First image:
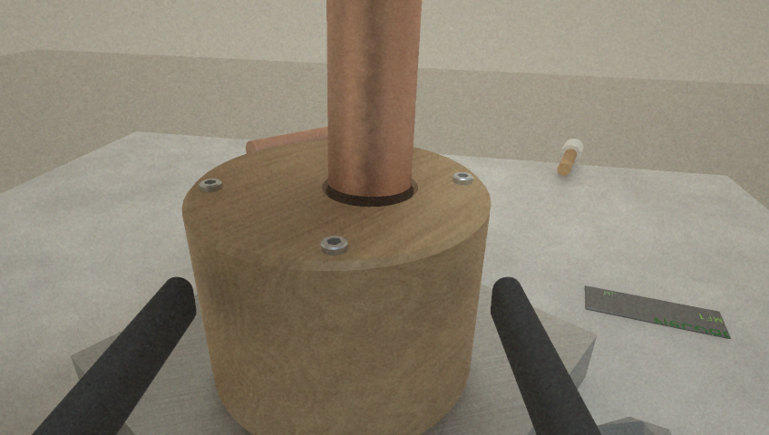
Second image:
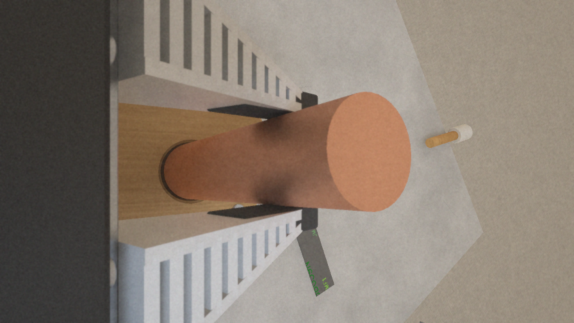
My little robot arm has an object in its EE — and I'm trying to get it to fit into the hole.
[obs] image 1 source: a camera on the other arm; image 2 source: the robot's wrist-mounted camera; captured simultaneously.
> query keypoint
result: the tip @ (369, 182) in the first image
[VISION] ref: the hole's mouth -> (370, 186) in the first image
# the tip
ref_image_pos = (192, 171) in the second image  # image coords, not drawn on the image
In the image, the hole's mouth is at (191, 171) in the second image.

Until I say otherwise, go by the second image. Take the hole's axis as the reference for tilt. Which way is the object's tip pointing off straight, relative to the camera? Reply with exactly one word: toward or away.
toward

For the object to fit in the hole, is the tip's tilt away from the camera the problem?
No

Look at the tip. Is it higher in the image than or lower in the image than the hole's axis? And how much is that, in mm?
0 mm

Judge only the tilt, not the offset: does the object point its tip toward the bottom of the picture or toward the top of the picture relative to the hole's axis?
down

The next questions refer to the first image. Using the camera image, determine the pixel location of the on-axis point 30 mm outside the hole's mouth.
(370, 92)

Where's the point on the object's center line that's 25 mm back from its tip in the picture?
(371, 103)

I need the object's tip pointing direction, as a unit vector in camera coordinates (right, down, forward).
[-0.04, 0.92, 0.39]

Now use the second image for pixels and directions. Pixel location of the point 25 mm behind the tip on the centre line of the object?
(212, 169)

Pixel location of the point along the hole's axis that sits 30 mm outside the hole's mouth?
(212, 171)

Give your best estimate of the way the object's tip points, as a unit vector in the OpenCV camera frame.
[-0.56, 0.06, 0.83]

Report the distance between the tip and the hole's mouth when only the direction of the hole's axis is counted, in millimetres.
1

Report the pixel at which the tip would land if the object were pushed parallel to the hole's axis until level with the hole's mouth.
(191, 171)

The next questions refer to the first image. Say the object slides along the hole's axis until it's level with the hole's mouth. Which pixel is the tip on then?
(369, 186)
